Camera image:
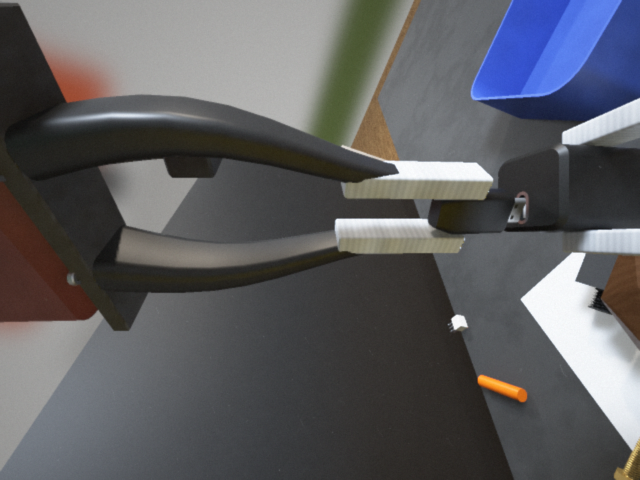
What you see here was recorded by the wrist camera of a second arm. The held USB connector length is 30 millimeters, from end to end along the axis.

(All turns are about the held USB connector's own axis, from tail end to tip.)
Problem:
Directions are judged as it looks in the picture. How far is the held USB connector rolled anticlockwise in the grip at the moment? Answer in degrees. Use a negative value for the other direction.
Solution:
12.9
